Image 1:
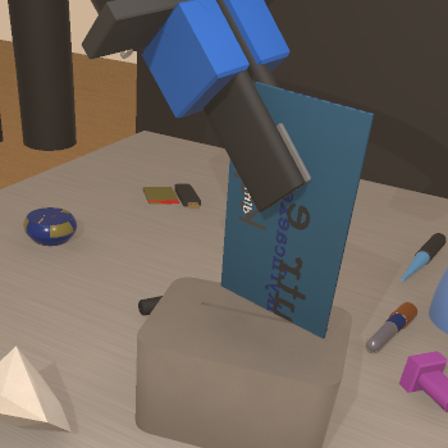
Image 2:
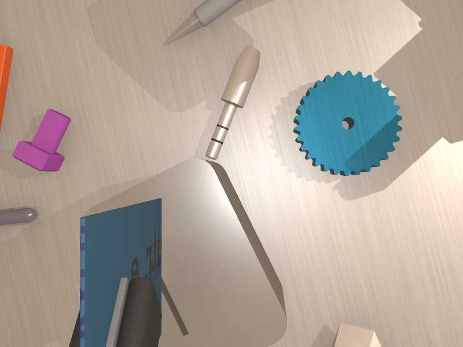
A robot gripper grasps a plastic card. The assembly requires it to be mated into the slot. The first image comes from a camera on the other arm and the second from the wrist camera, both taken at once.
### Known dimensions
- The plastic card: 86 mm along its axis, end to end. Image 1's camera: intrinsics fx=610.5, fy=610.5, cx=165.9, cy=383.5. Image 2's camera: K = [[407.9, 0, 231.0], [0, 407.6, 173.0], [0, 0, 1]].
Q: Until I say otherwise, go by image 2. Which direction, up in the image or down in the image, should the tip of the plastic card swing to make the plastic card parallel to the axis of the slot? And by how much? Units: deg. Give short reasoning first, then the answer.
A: Tip at (160, 265)
50 mm back along its center line: (129, 303)
If it were straight, that would be at (113, 306)
The difference has a component of 3.3 px up in the image
At about 3.61 px/mm, that's 3.3 / 3.61 = 0.9 mm
Its rear end leans asin(0.9 / 50) = 1° that way, so its tip points down in the image
Answer: up, 1°

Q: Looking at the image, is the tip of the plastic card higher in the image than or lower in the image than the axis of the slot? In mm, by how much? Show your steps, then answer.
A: Tip at (160, 265), slot at (156, 273)
Gap along the axis ≈ 6.1 mm
Pushed straight in, it lands at (164, 262)
Its miss has a component of 11.6 px up in the image
Scale that way ≈ 2.41 px/mm
Offset = 11.6 / 2.41 = 4.8 mm
Answer: higher, 4.8 mm

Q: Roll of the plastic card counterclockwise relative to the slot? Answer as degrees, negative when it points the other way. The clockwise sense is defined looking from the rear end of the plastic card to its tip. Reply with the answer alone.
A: -26
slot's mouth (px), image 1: (263, 316)
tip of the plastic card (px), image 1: (270, 310)
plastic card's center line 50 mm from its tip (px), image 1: (285, 198)
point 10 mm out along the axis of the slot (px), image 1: (266, 296)
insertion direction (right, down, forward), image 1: [-0.05, 0.79, 0.61]
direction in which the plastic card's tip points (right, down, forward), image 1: [0.00, 0.74, 0.67]
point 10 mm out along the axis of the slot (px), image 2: (149, 280)
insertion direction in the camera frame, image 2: [0.09, 0.00, 1.00]
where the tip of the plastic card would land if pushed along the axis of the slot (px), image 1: (267, 323)
